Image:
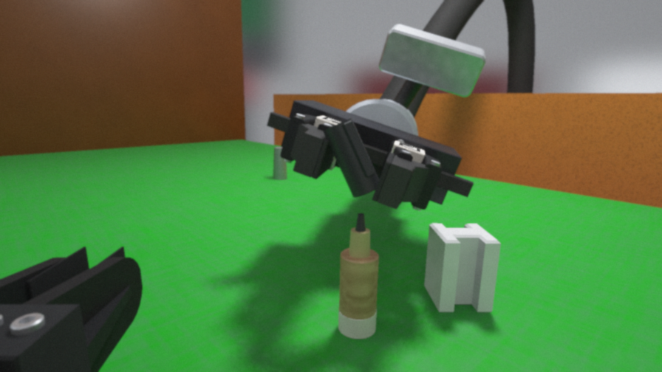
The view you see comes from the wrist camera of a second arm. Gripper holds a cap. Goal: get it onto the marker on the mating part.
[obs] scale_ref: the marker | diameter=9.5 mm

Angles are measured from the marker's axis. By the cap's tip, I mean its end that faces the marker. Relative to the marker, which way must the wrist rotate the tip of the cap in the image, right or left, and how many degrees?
Left, 26 degrees

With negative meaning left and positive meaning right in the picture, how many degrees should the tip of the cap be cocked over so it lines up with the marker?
-26°

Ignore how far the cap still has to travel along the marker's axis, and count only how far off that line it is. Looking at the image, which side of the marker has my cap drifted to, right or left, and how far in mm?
Right, 2 mm

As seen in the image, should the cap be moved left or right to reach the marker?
Left

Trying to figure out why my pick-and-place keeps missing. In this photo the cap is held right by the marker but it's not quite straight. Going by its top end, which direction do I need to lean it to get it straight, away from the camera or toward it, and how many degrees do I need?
Toward the camera, 4°

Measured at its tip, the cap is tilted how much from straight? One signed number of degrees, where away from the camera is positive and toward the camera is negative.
-4°

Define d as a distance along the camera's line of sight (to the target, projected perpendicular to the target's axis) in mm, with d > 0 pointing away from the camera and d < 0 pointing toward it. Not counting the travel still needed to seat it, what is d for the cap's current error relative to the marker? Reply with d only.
12

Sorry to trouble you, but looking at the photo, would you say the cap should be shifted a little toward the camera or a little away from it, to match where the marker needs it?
toward

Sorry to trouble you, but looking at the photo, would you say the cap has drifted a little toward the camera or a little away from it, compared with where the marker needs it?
away
